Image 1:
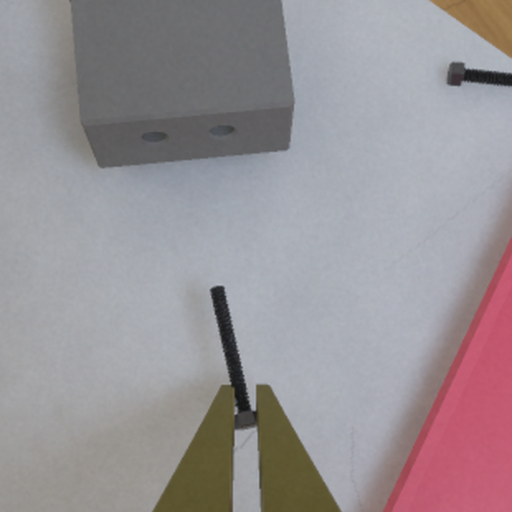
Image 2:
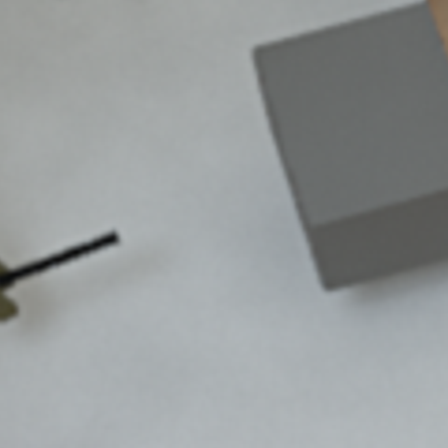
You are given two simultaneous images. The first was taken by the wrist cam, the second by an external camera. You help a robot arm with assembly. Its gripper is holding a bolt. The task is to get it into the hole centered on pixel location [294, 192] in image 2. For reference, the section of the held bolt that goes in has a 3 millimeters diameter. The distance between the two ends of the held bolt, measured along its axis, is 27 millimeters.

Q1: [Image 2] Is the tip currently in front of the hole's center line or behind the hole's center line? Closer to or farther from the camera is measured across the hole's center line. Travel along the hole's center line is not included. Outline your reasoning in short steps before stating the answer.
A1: Image 2: tip at (118, 236), hole at (294, 192)
Image 1: tip at (216, 288), hole at (222, 132)
Let g be the gap along the axis, d the offset away from image 2's camera, and s the offset downward in image 2
s ≈ -0.8 mm
In image 2 it looks 28.8 mm out along the axis: 1.0 g + 0.04 d = 28.8
In image 1 it looks -4.2 mm across the axis (right is positive): -0.63 d + 0.78 s = -4.2
Solving: g = 28.6 mm, d = 5.7 mm
Final answer: Behind

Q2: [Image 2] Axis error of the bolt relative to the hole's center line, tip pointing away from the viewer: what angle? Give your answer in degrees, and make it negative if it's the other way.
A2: 3
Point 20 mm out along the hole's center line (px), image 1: (233, 233)
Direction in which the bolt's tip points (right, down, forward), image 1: [-0.22, -0.96, 0.16]
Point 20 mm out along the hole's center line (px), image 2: (172, 226)
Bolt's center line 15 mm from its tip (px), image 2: (29, 269)
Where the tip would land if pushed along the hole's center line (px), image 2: (291, 188)
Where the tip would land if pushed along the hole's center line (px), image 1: (201, 145)

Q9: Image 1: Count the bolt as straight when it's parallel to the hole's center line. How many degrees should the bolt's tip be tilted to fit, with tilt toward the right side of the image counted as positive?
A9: 6°
